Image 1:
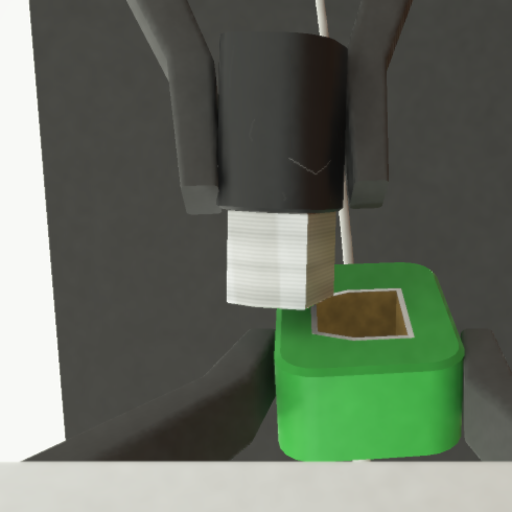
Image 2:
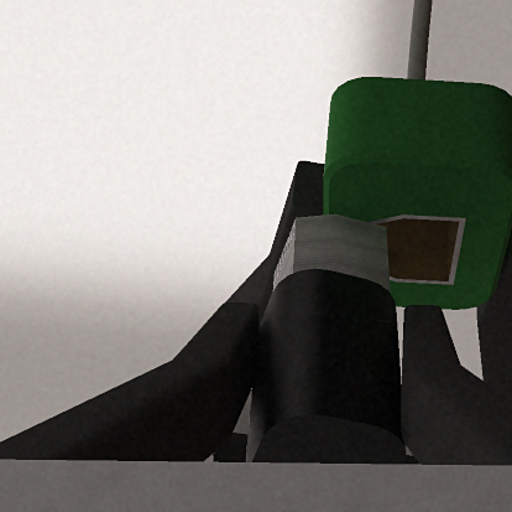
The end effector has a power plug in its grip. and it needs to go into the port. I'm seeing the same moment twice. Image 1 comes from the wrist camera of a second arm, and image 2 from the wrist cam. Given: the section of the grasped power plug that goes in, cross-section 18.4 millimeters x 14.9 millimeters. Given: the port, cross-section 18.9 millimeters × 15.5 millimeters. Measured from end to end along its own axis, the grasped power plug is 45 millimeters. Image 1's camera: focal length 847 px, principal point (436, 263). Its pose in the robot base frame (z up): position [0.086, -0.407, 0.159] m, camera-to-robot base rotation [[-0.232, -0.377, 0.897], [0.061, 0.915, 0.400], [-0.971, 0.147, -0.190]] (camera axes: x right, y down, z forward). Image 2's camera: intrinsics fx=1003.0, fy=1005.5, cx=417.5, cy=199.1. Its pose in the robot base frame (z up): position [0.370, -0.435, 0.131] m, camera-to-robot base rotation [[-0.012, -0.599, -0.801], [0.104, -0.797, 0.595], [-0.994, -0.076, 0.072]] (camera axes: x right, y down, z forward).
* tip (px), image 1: (279, 300)
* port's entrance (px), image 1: (359, 313)
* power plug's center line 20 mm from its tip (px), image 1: (282, 188)
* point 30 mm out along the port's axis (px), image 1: (358, 153)
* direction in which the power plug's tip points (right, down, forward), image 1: [-0.04, 0.99, 0.10]
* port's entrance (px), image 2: (409, 250)
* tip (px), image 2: (327, 255)
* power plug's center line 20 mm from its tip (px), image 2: (326, 338)
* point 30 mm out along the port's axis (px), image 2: (405, 409)
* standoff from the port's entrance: 2.8 mm
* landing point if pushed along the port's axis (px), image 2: (328, 242)
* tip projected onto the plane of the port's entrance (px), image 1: (280, 314)

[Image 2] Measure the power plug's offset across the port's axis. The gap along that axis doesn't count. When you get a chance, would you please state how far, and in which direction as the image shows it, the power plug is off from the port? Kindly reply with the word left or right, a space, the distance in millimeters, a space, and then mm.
left 14.2 mm

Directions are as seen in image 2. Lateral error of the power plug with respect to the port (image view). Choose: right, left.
Left

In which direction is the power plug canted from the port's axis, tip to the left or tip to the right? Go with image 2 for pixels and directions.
left

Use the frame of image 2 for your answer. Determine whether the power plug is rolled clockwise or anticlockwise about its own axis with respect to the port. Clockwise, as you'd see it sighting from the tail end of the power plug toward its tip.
clockwise

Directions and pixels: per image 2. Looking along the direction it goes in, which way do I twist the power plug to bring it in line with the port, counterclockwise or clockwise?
Twist it 17° counterclockwise.

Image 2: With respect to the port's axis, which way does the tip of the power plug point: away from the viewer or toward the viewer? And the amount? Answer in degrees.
away, 17°

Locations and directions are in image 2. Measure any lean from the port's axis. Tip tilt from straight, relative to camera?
17° away from the camera.
